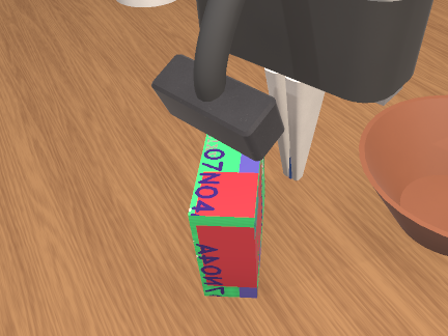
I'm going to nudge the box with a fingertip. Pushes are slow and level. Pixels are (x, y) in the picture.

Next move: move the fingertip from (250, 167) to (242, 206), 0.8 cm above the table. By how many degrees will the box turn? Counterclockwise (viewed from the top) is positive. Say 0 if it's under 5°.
0
